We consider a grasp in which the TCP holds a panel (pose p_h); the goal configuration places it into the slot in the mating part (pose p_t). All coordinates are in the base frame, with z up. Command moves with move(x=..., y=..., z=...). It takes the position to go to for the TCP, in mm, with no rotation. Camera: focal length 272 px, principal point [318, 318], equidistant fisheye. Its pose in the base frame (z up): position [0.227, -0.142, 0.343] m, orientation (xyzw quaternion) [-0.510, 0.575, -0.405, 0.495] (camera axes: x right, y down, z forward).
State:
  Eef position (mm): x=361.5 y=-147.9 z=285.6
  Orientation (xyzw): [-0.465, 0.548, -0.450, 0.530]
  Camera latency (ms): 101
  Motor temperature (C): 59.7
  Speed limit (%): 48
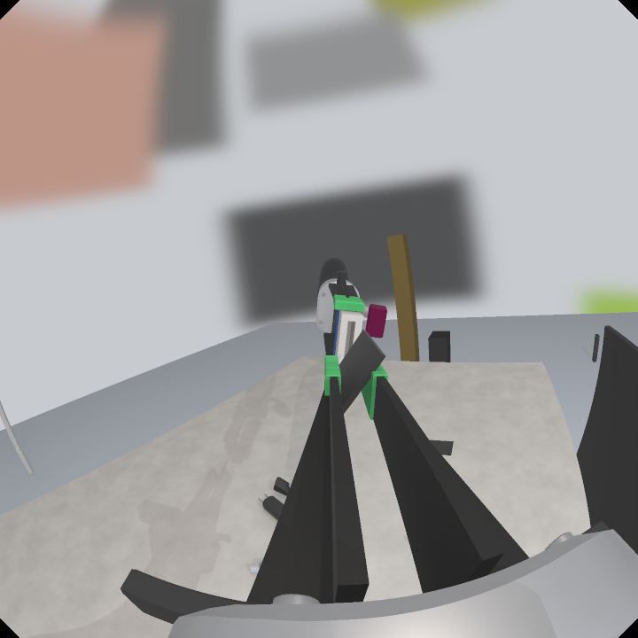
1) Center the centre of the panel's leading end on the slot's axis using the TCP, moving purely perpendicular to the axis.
move(x=361.4, y=-149.7, z=283.9)
